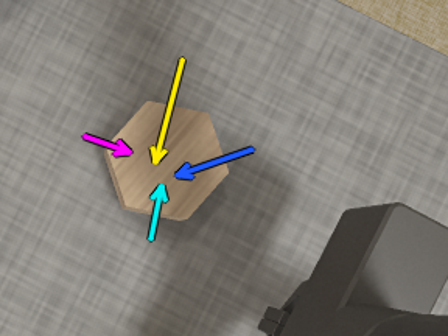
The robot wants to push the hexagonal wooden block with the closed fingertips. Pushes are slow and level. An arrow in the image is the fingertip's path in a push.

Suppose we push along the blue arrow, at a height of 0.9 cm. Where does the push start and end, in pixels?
From [251, 149] to [177, 175]

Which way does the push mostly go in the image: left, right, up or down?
left

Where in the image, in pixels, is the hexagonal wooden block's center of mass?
[163, 162]

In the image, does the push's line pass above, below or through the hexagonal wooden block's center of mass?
Below it

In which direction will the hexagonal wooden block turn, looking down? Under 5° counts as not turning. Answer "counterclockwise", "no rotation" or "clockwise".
clockwise
